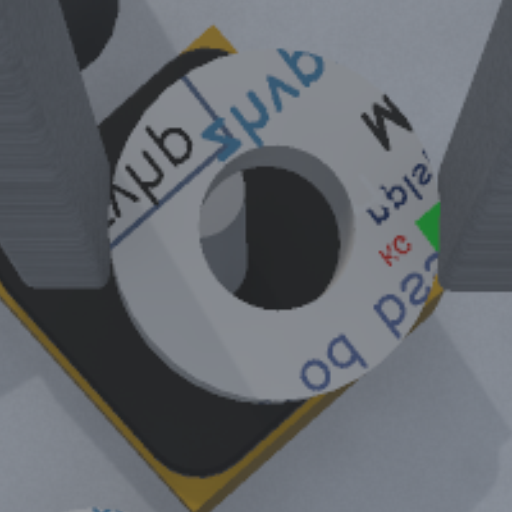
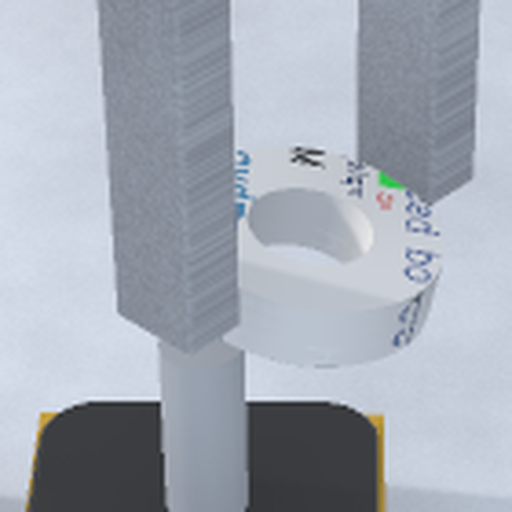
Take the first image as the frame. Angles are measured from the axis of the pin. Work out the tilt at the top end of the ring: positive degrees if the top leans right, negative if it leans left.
+5.5°
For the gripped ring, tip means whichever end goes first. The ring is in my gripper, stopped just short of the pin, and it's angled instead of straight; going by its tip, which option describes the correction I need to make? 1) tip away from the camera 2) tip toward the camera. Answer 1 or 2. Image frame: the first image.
2
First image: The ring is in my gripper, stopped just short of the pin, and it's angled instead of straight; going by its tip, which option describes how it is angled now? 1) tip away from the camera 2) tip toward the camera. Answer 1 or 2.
1
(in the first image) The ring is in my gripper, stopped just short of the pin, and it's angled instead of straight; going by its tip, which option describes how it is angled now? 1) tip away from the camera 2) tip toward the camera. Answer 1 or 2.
1
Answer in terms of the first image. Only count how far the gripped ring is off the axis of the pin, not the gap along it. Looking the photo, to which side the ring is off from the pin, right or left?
Right
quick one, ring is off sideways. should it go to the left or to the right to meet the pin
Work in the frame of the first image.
to the left
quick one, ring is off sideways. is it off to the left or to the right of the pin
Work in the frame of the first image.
to the right
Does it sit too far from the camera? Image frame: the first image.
No.
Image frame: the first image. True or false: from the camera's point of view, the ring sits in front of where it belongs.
True
